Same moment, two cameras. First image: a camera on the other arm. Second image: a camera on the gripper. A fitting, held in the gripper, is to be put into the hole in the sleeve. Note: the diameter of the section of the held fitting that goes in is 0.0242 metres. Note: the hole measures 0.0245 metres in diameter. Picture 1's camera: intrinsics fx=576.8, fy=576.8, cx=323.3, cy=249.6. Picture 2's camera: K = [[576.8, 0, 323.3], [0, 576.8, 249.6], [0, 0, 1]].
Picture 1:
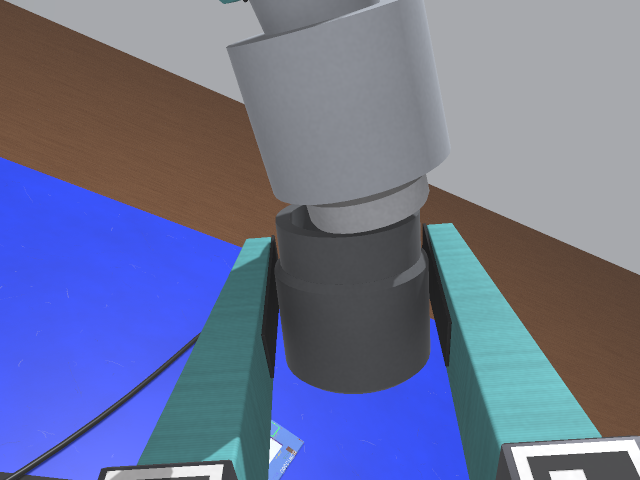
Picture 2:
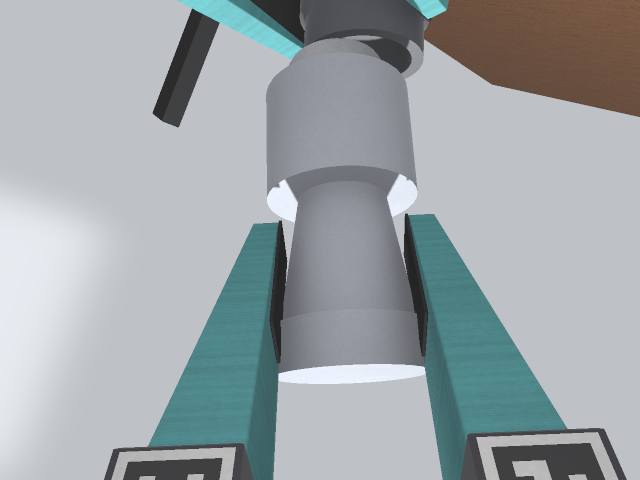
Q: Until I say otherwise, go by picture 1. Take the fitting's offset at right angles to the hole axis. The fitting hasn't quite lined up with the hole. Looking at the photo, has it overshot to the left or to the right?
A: It has overshot to the right.
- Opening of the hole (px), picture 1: (346, 212)
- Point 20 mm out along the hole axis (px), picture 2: (360, 136)
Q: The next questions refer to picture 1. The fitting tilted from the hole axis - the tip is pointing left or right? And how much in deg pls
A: 10 degrees right
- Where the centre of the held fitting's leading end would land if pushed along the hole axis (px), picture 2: (335, 60)
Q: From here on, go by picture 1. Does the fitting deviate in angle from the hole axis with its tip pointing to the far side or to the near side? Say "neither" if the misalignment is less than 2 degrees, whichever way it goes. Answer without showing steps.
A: Far side
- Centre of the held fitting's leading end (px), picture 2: (335, 68)
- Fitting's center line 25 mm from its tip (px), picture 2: (339, 156)
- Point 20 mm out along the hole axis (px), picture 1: (339, 115)
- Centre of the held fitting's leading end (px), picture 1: (370, 207)
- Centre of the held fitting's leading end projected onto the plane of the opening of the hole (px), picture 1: (370, 218)
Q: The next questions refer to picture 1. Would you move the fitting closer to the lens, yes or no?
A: No
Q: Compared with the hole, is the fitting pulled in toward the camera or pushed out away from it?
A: Pulled in
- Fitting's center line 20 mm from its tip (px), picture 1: (345, 109)
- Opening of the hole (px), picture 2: (363, 60)
